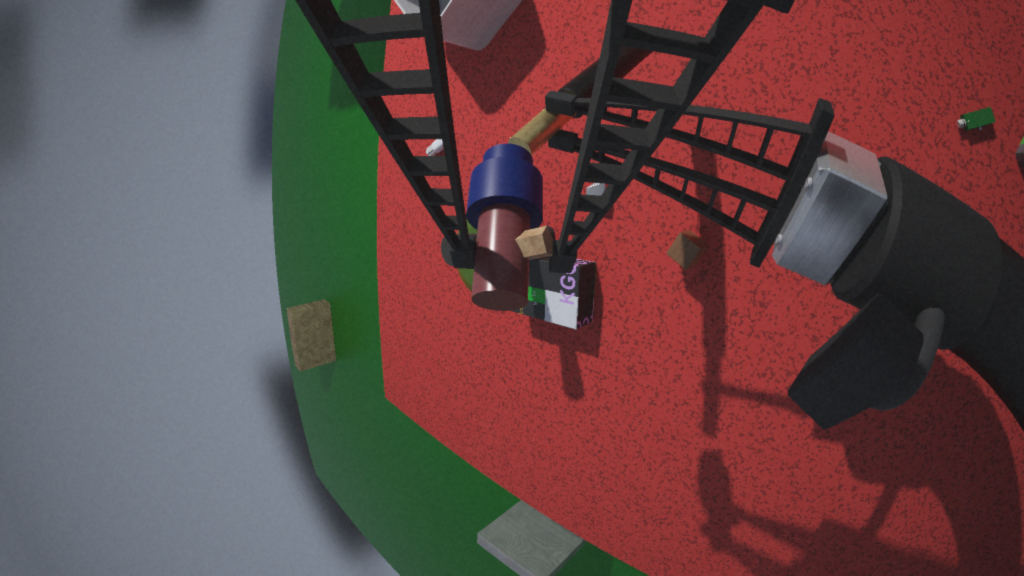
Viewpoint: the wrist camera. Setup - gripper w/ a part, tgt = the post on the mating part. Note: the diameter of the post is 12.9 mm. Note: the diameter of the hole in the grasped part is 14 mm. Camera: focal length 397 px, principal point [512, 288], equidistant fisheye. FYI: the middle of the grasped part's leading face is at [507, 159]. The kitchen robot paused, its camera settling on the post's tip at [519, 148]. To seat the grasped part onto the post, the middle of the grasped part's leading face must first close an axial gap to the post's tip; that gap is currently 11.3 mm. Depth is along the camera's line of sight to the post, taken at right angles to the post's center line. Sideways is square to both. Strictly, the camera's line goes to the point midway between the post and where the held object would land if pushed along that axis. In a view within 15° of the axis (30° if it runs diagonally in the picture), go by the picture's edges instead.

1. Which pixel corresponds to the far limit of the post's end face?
[513, 154]
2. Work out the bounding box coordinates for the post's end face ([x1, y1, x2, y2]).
[508, 137, 531, 160]
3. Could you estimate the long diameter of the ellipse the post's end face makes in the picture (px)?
28
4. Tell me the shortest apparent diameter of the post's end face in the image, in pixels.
17
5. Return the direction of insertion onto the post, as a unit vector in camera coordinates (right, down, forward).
[0.59, -0.72, 0.36]
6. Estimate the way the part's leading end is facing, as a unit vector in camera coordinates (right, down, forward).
[0.04, -0.92, 0.39]
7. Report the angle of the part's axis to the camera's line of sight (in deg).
49
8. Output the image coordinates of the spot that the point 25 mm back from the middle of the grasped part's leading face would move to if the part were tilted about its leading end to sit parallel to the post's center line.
[471, 195]
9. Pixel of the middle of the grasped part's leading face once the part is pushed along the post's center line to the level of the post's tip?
[522, 146]
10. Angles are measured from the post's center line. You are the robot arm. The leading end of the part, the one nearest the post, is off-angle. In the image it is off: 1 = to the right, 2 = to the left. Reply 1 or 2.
2
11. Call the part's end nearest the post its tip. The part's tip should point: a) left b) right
b
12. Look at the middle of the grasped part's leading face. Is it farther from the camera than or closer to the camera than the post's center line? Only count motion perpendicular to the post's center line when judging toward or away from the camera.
closer
